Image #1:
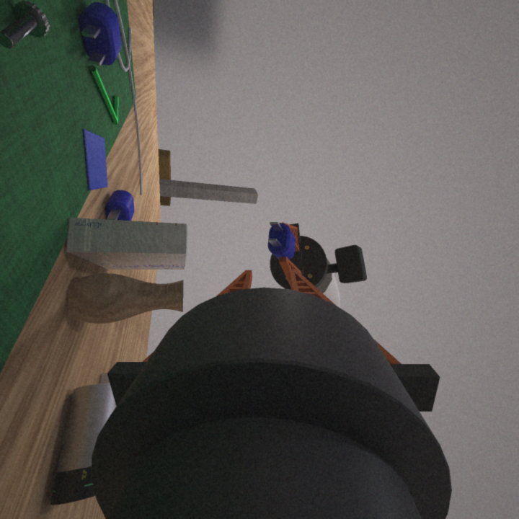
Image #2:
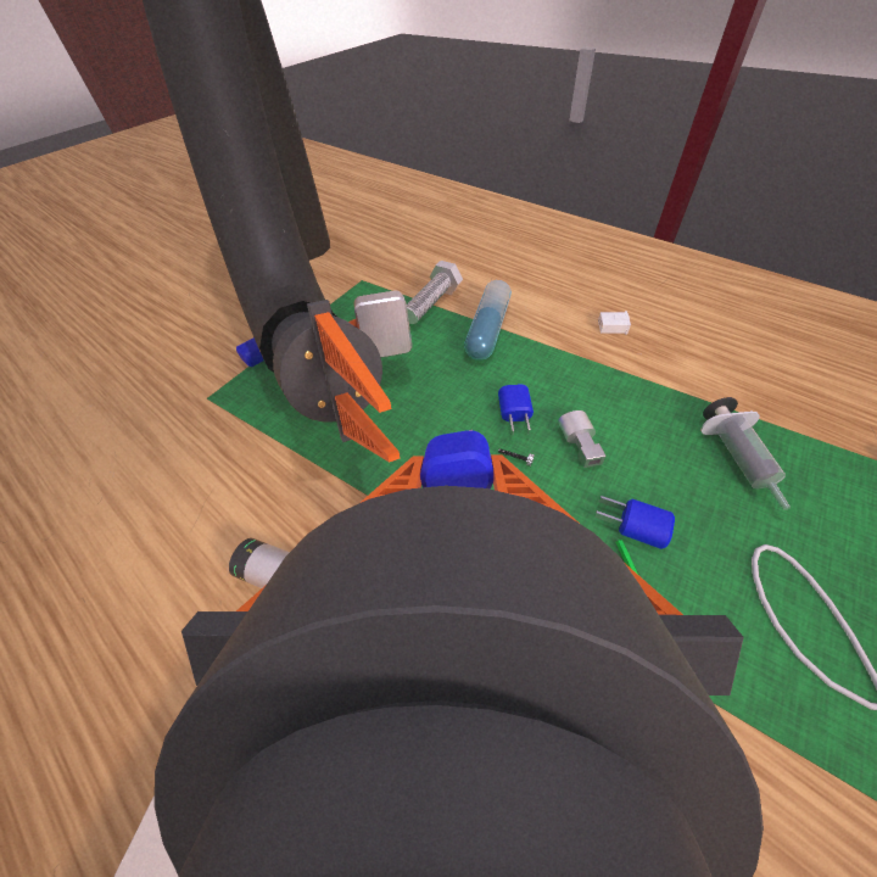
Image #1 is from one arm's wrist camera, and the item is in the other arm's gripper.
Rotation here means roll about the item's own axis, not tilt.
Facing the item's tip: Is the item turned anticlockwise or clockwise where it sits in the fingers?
Clockwise
